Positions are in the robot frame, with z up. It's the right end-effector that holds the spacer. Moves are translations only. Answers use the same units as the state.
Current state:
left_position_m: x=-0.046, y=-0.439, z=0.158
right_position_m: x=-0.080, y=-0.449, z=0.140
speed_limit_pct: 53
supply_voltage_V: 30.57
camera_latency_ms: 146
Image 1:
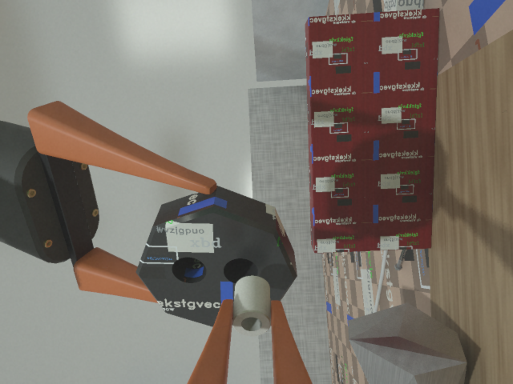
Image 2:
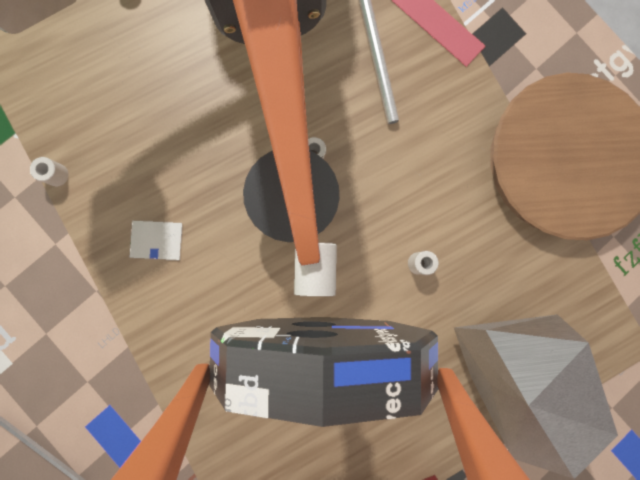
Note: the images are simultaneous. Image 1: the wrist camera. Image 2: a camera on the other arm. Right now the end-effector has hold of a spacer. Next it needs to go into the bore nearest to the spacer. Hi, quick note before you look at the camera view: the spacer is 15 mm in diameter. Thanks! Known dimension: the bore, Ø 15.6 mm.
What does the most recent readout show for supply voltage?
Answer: 30.57 V
